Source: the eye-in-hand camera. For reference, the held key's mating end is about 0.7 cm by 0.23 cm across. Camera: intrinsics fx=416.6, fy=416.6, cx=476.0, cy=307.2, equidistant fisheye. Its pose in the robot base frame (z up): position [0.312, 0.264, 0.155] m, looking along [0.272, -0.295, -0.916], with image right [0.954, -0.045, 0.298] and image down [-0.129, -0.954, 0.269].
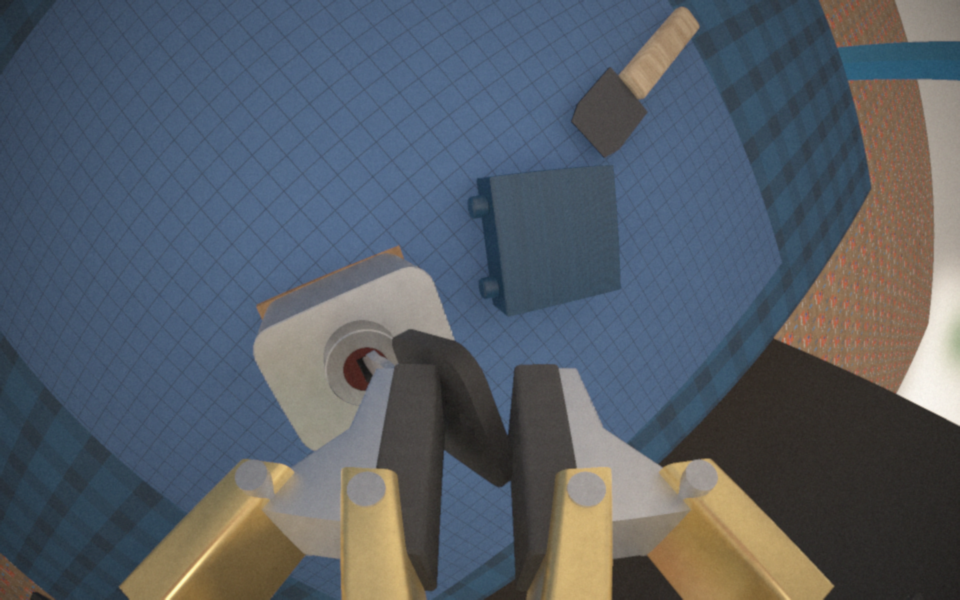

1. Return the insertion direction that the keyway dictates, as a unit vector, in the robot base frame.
[-0.10, -0.03, -1.00]
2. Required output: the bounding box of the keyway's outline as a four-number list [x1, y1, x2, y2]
[355, 355, 376, 383]
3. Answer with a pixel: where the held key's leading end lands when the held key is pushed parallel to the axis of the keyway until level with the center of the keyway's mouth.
(367, 358)
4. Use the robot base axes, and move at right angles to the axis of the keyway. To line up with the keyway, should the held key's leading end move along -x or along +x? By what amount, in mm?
-x, 0.8 mm
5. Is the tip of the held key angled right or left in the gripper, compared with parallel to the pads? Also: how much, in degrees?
left, 33°
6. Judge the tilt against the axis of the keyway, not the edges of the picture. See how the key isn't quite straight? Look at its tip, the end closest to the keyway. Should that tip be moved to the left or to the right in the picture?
Right
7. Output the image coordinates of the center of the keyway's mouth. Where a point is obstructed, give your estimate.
(366, 369)
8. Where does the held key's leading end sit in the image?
(367, 359)
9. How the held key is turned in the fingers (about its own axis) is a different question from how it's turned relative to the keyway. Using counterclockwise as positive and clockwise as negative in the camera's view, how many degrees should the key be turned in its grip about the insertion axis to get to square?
-22°
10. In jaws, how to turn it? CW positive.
+22°
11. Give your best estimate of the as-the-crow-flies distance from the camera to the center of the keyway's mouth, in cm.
11.5 cm
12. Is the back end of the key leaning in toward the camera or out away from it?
toward
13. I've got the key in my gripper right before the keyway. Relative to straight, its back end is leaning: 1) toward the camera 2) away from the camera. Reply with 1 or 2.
1
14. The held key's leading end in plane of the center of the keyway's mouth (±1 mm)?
yes
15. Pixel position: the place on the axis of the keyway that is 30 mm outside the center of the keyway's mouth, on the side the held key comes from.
(387, 422)
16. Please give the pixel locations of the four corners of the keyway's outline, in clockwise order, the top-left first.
(355, 360), (365, 355), (376, 378), (367, 383)
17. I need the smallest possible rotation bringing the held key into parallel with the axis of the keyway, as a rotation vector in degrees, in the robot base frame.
[8, -11, 0]
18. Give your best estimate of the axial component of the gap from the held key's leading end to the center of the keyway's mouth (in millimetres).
0.5 mm
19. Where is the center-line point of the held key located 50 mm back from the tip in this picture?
(462, 412)
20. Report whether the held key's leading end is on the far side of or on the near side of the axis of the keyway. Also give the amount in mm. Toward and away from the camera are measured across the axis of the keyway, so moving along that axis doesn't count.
near side, 2.8 mm
